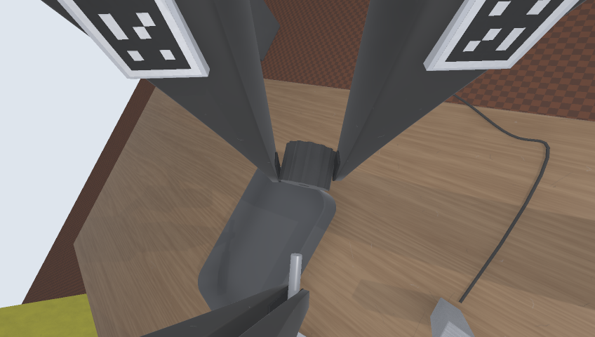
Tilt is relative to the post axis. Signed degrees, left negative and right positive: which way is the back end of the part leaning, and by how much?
+7°

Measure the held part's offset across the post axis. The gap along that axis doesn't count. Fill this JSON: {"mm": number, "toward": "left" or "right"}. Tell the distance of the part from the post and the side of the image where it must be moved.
{"mm": 1, "toward": "left"}
